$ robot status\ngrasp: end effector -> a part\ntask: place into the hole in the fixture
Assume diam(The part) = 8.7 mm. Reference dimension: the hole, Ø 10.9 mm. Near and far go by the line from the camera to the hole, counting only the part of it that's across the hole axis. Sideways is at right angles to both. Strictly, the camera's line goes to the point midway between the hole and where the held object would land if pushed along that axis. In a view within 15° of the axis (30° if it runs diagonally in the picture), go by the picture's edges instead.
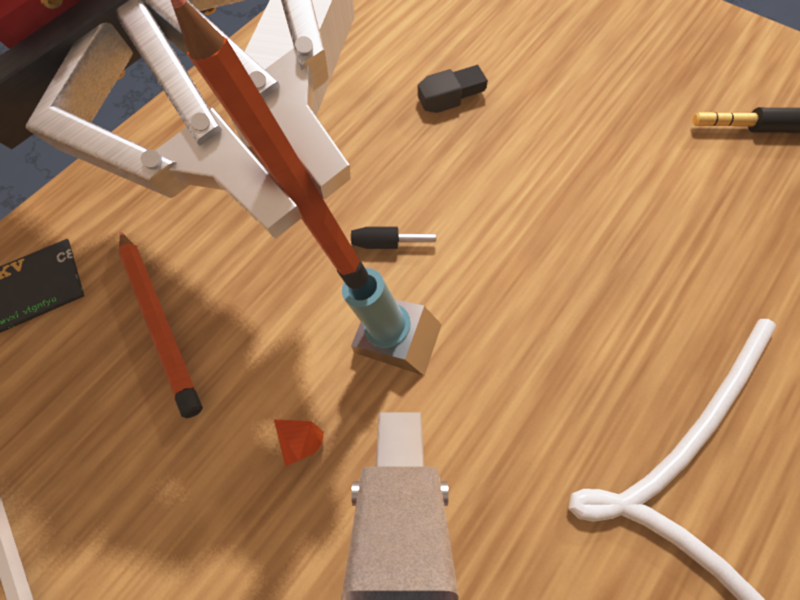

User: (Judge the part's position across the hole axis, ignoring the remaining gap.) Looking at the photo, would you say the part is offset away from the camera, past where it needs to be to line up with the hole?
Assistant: No
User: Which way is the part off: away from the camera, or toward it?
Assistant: toward
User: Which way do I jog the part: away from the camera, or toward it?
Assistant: away
